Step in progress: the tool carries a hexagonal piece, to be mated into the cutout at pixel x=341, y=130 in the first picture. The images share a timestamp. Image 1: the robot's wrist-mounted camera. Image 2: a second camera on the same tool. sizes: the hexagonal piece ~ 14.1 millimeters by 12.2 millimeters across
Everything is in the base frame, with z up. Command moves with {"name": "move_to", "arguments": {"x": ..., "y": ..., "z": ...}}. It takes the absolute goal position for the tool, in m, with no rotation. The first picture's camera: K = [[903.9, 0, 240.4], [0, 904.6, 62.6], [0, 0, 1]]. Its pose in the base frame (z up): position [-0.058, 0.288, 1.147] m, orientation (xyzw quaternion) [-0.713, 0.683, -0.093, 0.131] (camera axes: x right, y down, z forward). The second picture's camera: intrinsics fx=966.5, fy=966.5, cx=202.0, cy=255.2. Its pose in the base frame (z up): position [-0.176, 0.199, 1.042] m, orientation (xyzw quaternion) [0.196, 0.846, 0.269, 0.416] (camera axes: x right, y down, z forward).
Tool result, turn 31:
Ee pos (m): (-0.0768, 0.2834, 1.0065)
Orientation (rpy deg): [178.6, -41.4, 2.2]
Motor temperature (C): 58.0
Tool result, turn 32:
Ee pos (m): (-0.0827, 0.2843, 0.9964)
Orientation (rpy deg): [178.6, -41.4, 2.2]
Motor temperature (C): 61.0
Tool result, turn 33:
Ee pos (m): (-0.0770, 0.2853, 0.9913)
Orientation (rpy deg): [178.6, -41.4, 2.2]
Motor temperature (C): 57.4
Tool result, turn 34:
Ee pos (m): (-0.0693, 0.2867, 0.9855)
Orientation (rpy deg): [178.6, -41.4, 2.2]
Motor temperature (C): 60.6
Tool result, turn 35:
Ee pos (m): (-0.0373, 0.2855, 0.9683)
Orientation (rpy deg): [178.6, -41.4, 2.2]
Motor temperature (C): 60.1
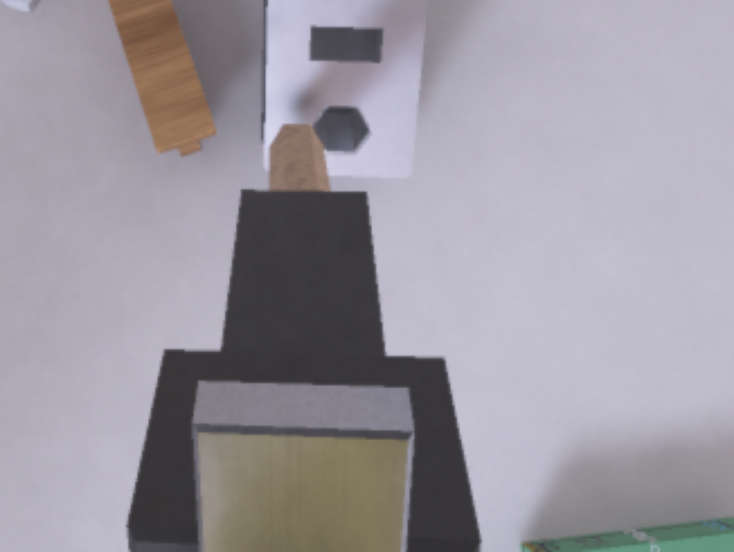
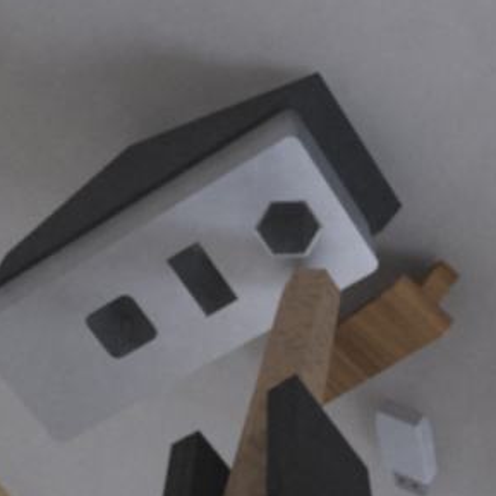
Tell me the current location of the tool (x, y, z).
(-0.0373, 0.2855, 0.9683)
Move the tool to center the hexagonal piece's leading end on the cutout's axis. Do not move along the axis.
{"name": "move_to", "arguments": {"x": -0.0382, "y": 0.2734, "z": 0.9675}}
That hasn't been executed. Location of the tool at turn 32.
(-0.0827, 0.2843, 0.9964)
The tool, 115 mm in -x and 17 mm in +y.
{"name": "move_to", "arguments": {"x": -0.1523, "y": 0.3025, "z": 0.9683}}
